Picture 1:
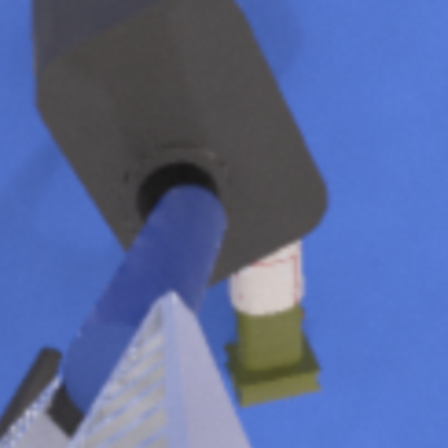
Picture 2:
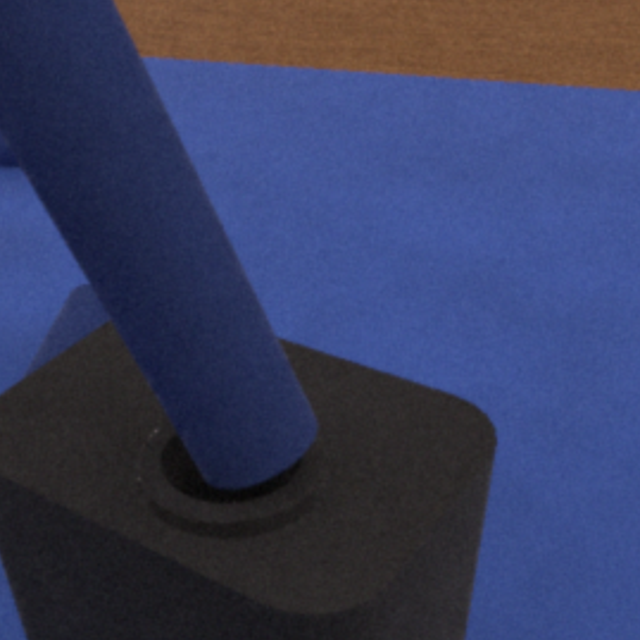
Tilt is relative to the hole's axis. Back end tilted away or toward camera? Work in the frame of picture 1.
toward
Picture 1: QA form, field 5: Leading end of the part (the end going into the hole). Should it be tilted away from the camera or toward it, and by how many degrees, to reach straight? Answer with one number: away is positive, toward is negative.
-20°
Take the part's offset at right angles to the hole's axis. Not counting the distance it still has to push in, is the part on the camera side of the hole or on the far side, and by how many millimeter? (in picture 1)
On the far side, 5.1 mm.
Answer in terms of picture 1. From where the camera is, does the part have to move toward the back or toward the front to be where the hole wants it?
front
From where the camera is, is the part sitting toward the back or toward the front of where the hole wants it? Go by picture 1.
back
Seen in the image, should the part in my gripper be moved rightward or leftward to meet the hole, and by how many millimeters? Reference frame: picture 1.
Leftward, 1.2 mm
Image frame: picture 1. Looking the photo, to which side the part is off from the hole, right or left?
Right
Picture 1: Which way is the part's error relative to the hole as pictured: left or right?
Right
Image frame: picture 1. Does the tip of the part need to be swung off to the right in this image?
No.
